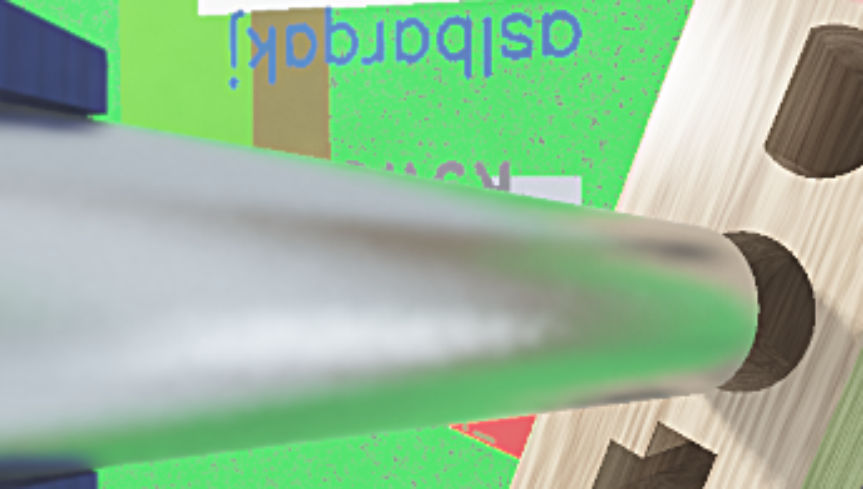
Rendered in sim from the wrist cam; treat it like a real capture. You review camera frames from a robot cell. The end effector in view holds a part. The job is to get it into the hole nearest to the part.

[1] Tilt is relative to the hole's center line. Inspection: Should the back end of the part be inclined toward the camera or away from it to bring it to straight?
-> The back end should be inclined 11° toward the camera.

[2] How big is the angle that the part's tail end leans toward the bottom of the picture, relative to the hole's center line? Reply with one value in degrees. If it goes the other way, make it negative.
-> -1

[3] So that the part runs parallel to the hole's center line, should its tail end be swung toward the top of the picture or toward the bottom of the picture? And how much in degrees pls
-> 1° down

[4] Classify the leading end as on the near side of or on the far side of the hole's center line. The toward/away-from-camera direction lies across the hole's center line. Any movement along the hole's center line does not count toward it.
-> far side
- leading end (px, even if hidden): (695, 310)
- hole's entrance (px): (738, 311)
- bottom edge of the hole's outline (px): (739, 392)
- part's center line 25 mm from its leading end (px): (590, 307)
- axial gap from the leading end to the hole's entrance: 9.5 mm
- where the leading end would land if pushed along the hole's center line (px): (718, 310)
